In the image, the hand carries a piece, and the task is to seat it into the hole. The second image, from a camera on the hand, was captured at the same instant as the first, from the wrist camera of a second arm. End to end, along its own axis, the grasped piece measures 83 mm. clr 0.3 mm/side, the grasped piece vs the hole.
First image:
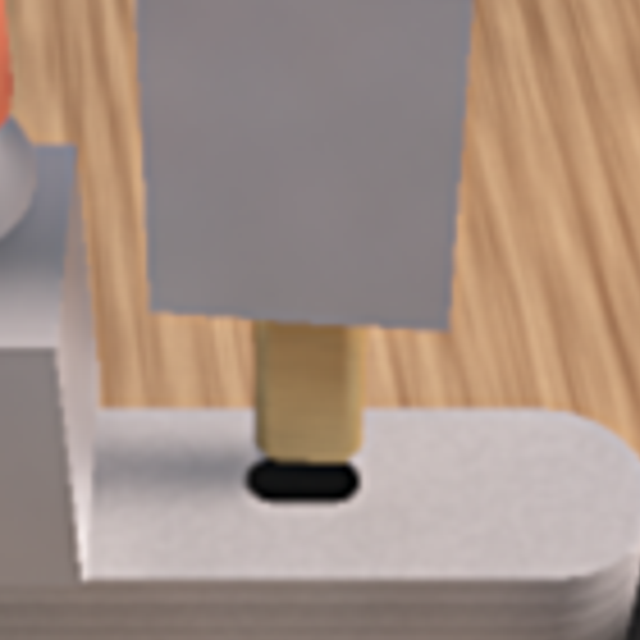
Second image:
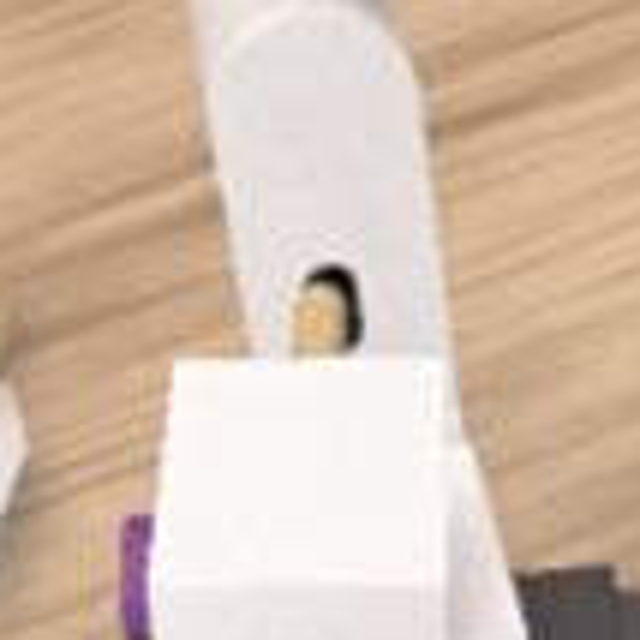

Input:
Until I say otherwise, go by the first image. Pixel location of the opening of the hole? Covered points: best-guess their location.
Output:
[303, 480]
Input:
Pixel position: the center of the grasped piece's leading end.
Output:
[307, 443]
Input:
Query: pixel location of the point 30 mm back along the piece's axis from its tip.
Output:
[314, 66]
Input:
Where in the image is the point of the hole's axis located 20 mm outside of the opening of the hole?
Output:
[306, 278]
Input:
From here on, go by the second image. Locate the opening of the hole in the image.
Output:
[333, 309]
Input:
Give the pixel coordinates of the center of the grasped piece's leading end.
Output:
[319, 326]
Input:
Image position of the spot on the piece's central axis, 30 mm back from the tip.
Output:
[308, 586]
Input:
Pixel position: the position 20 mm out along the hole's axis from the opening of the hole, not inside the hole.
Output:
[371, 466]
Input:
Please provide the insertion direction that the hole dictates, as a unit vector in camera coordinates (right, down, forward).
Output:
[-0.17, -0.61, 0.78]
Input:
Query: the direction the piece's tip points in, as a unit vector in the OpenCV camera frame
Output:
[-0.02, -0.63, 0.78]
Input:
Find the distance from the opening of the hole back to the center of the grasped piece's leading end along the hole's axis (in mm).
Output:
2 mm
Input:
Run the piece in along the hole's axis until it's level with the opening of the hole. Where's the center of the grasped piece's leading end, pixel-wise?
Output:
[315, 309]
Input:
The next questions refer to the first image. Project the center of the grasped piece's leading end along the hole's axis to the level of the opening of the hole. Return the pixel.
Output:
[307, 465]
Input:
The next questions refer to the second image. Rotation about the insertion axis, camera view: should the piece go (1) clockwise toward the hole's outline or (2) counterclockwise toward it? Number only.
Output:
2
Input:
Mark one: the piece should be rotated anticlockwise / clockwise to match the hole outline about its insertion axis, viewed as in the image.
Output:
anticlockwise
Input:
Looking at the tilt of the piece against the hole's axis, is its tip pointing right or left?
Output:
Right
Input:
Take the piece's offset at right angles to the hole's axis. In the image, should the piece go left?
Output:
No
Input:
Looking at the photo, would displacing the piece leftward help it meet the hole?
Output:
No
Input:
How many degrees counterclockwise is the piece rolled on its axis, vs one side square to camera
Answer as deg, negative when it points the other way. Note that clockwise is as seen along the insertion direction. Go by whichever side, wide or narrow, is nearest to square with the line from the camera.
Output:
4
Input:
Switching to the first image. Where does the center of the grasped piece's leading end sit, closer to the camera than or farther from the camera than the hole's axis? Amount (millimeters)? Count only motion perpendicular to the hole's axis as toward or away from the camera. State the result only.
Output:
Farther, 1 mm
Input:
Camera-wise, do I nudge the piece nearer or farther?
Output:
nearer
